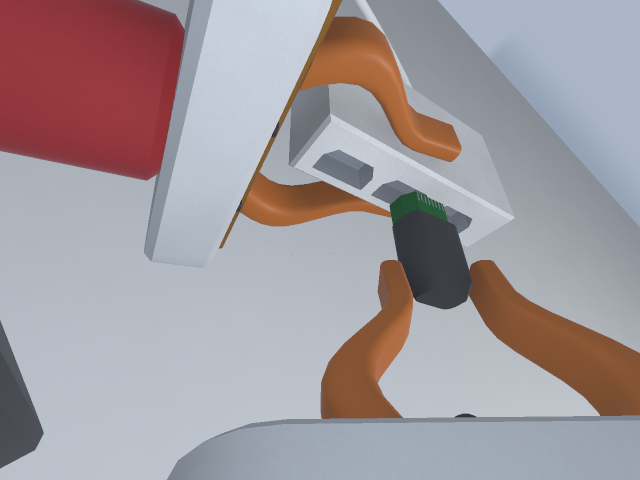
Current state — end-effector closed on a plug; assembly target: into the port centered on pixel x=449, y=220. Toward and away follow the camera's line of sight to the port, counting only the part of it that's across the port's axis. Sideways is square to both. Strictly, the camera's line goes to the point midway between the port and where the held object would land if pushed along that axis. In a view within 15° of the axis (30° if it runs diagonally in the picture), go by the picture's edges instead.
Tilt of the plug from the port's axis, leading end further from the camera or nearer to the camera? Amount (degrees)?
1° nearer

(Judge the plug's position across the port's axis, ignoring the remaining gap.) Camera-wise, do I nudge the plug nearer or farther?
farther

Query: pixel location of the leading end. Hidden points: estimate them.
(419, 205)

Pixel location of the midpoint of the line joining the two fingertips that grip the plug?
(433, 275)

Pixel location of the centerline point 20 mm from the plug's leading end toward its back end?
(429, 249)

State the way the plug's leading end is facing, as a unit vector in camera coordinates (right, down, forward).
[-0.03, -0.81, 0.58]

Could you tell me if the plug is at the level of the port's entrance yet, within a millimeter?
yes

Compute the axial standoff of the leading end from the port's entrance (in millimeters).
0

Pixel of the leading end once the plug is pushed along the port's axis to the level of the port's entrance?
(419, 204)

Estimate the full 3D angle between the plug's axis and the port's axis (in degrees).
1
